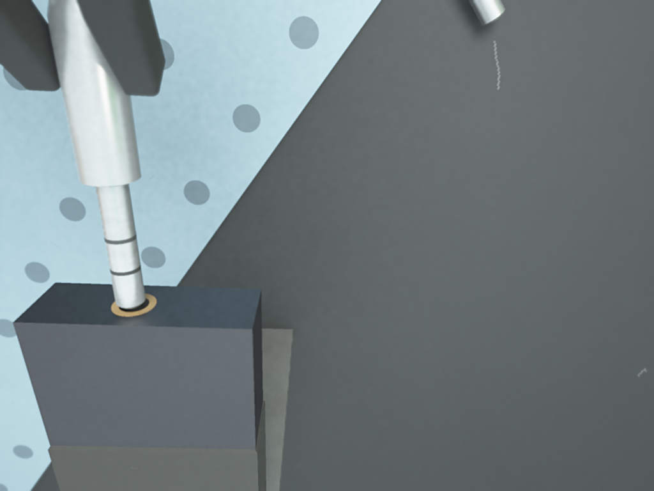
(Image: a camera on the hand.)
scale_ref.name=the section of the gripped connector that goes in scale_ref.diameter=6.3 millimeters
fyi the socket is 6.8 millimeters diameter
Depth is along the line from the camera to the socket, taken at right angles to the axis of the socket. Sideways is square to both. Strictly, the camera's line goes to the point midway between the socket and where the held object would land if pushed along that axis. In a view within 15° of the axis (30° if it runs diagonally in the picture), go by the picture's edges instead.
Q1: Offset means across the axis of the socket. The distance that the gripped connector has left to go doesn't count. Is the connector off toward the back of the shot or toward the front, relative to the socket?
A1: Toward the front
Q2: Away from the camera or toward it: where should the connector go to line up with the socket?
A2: Away from it
